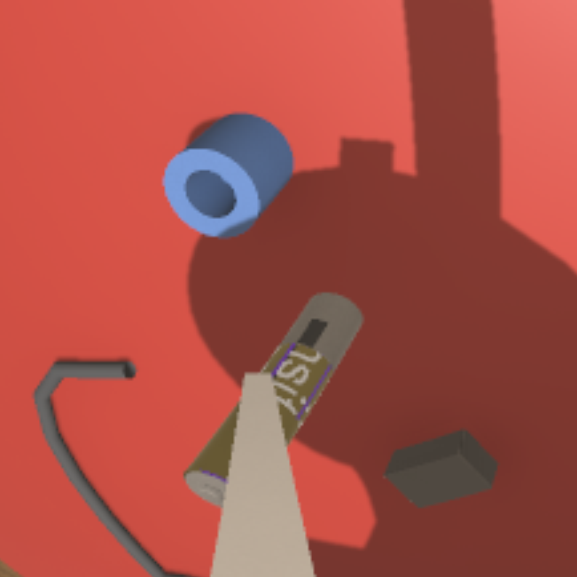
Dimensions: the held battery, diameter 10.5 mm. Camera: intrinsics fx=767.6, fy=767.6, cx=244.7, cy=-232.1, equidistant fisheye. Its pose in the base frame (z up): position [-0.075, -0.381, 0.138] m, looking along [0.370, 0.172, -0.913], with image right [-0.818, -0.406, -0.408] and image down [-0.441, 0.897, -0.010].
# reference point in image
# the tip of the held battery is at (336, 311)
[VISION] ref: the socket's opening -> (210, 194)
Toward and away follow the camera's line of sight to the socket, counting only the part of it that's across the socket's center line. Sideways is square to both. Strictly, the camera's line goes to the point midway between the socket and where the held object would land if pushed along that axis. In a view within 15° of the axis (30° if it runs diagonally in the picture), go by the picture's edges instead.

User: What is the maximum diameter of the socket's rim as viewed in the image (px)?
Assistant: 56 px
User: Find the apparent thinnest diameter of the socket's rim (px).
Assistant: 42 px
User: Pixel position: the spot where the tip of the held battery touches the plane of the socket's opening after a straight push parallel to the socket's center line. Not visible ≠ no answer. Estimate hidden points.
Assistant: (351, 283)
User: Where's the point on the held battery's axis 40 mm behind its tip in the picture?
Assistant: (227, 473)
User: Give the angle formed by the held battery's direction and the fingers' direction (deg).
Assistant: 29°
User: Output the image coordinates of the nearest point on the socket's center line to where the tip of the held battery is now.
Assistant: (187, 216)
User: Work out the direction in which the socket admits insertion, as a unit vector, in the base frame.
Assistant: [0.00, 0.00, -1.00]
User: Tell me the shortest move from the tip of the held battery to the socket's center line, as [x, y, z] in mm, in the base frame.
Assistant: [32.8, 0.1, 0.0]
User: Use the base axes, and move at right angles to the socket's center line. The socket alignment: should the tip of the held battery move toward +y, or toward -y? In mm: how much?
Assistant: +y, 0.1 mm
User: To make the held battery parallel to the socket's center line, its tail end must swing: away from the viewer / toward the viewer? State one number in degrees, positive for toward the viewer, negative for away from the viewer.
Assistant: 8
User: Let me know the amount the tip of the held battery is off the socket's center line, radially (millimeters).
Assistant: 32.8 mm
